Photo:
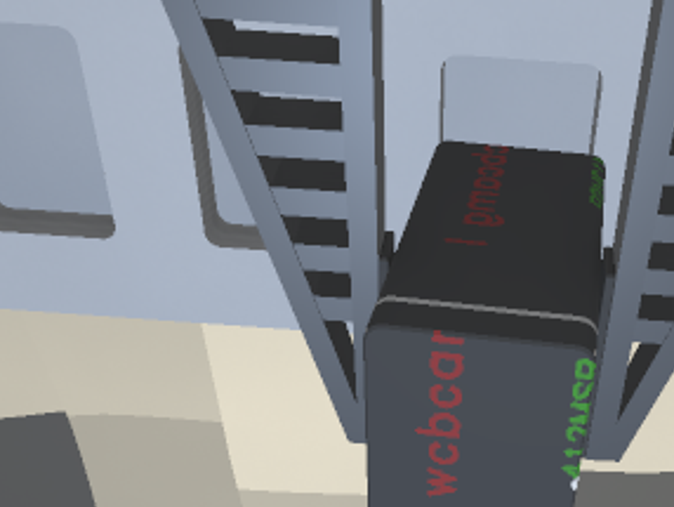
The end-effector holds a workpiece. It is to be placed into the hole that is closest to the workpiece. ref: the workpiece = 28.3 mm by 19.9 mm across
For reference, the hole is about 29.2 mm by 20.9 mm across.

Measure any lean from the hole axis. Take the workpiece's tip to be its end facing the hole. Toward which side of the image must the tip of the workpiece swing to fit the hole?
Left

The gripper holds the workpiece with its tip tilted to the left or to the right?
The tip is tilted to the right.

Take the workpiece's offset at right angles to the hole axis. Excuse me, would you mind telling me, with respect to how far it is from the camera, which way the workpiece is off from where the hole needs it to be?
Too far from the camera

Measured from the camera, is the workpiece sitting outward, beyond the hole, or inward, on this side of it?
Outward

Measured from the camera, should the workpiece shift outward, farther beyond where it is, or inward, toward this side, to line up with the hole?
Inward
